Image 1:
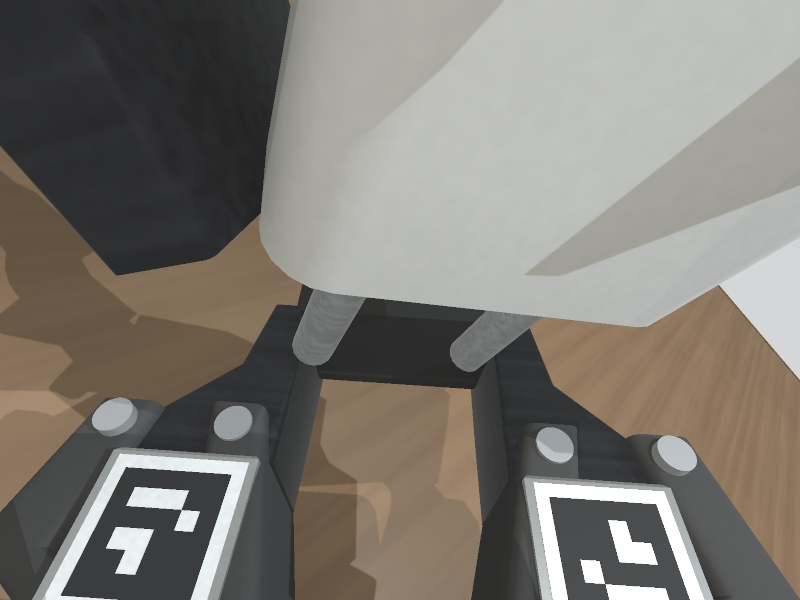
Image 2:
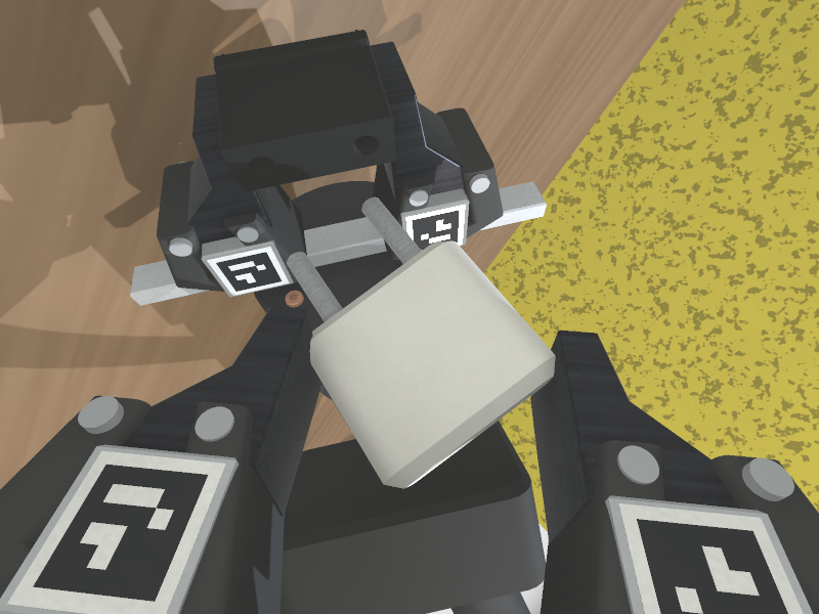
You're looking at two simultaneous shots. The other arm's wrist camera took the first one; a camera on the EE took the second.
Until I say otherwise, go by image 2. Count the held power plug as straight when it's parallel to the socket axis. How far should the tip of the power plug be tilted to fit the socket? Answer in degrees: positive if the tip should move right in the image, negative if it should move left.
+20°
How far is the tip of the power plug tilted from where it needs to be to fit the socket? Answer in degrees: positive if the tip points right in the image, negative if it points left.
-20°
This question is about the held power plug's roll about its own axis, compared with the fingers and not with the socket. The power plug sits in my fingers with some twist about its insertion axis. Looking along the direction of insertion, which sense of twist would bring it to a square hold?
Clockwise
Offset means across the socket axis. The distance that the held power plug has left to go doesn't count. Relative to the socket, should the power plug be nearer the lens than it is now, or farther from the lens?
Nearer
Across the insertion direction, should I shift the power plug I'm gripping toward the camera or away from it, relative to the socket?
I should shift it toward the camera.
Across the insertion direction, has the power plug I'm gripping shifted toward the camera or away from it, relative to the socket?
It has shifted away from the camera.
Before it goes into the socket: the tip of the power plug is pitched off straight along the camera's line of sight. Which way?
Away from the lens
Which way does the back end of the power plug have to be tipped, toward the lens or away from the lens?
Away from the lens
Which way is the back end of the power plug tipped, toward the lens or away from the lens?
Toward the lens
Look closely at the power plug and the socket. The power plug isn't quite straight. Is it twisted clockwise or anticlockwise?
anticlockwise
